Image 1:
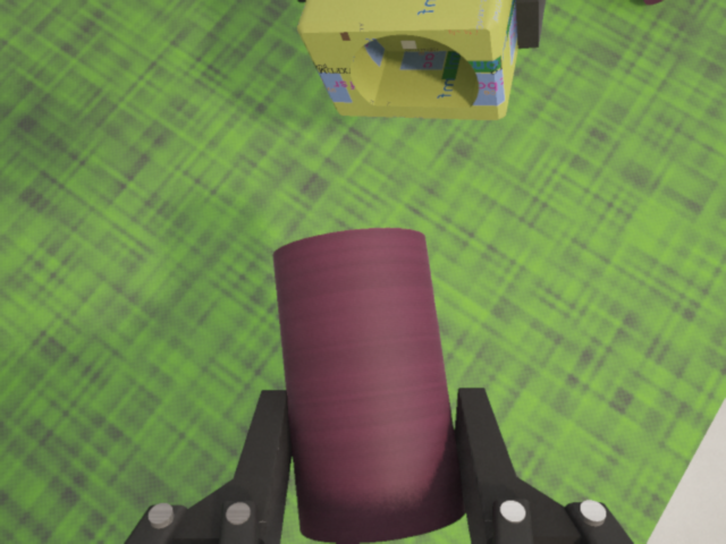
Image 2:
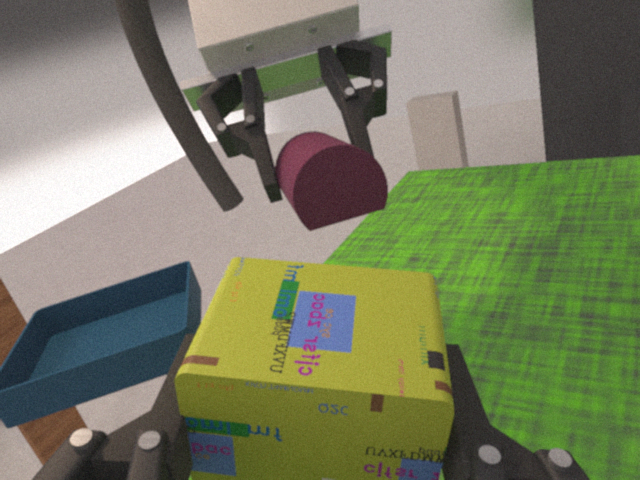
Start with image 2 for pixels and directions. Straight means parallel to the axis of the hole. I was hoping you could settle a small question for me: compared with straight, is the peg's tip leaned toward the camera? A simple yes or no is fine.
Yes

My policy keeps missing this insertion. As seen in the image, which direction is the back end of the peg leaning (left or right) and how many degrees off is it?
Left, 15 degrees

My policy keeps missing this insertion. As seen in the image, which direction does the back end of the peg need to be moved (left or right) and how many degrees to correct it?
Right, 15 degrees

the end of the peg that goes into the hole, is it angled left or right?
right

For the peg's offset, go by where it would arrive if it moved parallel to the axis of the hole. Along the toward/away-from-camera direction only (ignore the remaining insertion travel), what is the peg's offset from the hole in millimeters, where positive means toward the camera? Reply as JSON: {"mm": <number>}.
{"mm": 13.7}

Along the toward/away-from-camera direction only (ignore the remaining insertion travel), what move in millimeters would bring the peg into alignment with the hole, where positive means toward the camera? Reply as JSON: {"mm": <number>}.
{"mm": -13.7}
